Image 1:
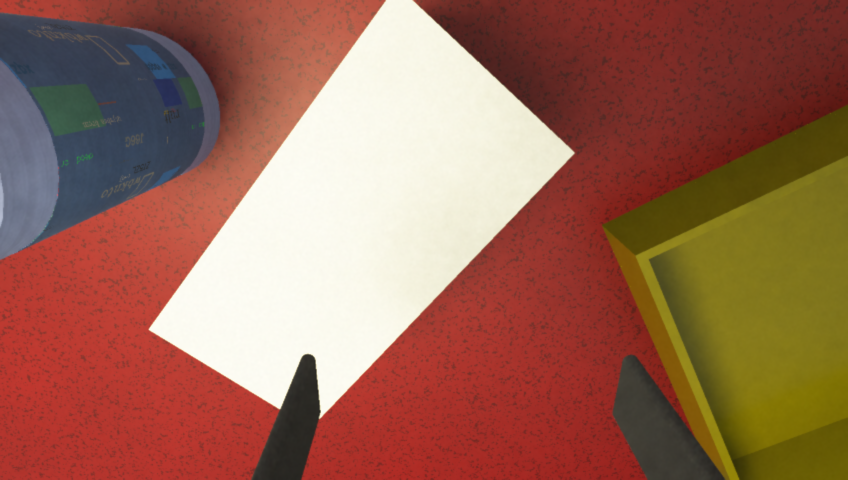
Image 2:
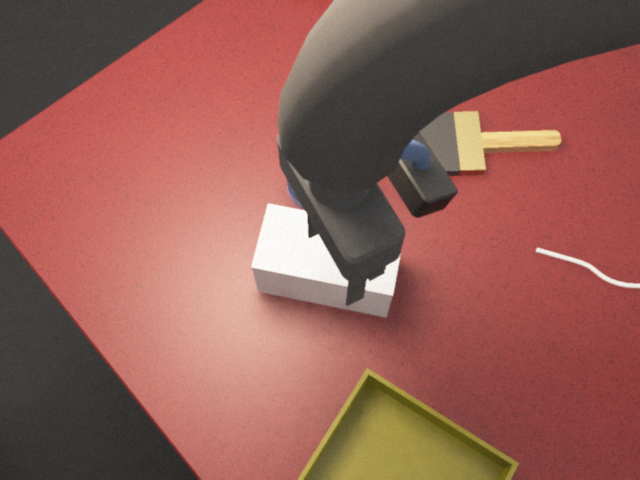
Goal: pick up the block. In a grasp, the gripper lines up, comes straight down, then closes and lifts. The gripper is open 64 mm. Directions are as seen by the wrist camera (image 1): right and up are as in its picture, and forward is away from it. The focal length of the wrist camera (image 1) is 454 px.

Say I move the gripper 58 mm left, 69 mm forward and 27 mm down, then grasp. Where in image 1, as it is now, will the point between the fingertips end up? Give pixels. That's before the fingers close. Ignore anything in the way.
(292, 396)

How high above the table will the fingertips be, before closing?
64 mm

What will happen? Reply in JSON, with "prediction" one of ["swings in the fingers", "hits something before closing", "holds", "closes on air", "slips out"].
{"prediction": "slips out"}
